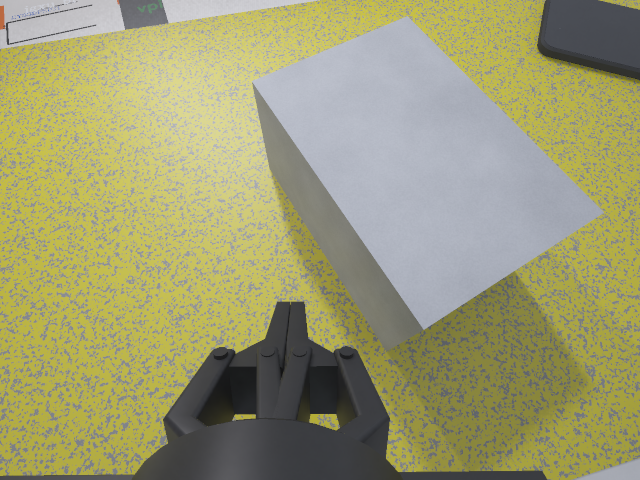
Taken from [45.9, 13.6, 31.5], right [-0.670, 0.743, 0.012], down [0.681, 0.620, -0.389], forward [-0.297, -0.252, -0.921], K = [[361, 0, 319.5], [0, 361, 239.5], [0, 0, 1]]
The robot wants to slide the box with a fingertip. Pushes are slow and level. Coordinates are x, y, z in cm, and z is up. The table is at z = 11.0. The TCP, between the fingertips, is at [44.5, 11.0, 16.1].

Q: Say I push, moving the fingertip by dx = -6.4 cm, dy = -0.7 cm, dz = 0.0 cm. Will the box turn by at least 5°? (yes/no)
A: no

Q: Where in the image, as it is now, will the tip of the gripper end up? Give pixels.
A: [372, 213]
